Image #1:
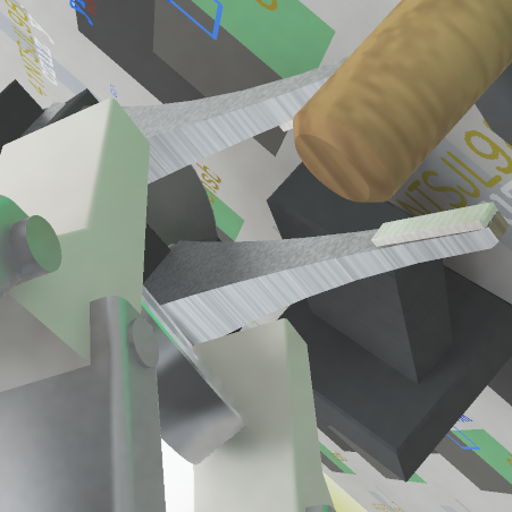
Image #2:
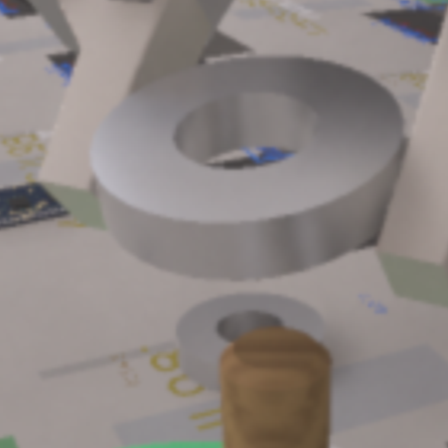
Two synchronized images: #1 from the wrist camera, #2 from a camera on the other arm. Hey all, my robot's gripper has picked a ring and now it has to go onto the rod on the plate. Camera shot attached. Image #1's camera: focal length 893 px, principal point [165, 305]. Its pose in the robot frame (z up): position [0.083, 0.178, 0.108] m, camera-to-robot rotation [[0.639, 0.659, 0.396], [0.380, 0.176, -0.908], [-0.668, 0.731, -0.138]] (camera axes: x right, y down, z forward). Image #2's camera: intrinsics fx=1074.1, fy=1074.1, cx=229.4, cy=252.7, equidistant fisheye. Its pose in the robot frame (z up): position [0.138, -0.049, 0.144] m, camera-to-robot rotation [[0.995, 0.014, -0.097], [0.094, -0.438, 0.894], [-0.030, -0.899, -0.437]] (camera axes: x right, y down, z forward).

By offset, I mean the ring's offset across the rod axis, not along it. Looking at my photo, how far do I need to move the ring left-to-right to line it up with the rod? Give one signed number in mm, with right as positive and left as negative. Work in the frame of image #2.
+3 mm
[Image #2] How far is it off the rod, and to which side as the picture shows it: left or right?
3 mm to the left
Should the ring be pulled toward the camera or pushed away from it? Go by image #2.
pushed
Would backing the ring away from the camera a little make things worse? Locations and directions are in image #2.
No
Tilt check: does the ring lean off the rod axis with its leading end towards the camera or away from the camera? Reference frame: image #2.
Away
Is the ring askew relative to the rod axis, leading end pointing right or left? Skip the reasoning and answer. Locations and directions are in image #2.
Right
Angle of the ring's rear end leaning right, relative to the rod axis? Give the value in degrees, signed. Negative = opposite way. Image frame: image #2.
-4.8
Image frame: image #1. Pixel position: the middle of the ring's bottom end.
[155, 307]
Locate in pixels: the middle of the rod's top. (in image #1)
[331, 168]
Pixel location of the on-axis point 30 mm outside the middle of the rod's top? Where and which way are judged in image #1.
[173, 343]
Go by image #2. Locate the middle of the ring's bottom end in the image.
[253, 185]
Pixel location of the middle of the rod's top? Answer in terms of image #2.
[275, 347]
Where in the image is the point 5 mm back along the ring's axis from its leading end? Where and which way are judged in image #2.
[248, 151]
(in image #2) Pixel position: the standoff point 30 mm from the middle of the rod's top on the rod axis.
[272, 147]
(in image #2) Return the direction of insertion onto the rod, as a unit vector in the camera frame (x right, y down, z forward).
[0.03, 0.90, 0.44]
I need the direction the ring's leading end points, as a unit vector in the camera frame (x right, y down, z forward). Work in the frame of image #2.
[0.12, 0.79, 0.61]
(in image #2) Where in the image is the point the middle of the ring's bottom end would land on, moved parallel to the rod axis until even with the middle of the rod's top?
[257, 373]
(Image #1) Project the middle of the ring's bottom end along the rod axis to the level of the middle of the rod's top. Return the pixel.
[294, 155]
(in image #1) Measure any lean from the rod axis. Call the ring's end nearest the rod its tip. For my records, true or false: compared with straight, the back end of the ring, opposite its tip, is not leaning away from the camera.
False
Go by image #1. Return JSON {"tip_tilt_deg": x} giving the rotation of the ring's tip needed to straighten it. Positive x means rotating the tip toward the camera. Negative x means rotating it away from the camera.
{"tip_tilt_deg": -9.4}
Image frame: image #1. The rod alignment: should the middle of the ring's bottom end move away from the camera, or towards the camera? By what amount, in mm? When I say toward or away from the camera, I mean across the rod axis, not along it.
5 mm towards
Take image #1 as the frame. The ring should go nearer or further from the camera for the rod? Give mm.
Nearer, 5 mm.
